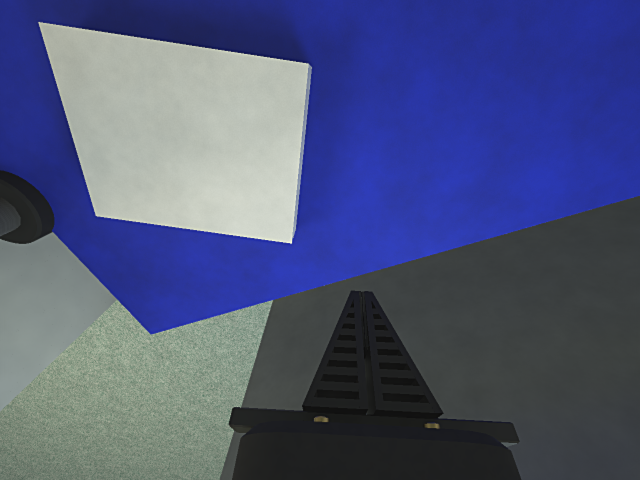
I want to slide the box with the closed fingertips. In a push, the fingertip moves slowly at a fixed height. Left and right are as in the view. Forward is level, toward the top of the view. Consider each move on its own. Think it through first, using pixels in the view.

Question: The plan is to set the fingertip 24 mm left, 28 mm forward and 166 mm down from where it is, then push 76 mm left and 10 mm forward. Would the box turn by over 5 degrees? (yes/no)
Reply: Center of mass: (194, 147)
Path: (324, 164) to (248, 153)
Looking along the push, its line passes 3 mm right of the center of mass.
That leaves almost no lever to turn it.
Answer: no

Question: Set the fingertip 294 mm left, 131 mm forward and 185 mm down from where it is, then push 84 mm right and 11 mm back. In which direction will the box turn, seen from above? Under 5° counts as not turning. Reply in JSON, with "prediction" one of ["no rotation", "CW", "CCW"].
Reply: Center of mass: (194, 147)
Path: (33, 43) to (125, 57)
Looking along the push, its line passes 70 mm left of the center of mass.
Pushing on the left turns it clockwise.
Answer: {"prediction": "CW"}

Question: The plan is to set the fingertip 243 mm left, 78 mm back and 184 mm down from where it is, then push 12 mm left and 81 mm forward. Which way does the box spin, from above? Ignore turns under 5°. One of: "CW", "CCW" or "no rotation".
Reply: Center of mass: (194, 147)
Path: (154, 243) to (122, 180)
Looking along the push, its line passes 104 mm left of the center of mass.
Pushing on the left turns it clockwise.
Answer: CW

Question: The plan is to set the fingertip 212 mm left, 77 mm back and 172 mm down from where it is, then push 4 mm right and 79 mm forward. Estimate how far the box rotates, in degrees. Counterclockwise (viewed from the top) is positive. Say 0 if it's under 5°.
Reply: Center of mass: (194, 147)
Path: (172, 248) to (157, 186)
Looking along the push, its line passes 50 mm left of the center of mass.
Pushing on the left turns it clockwise.
Answer: -12
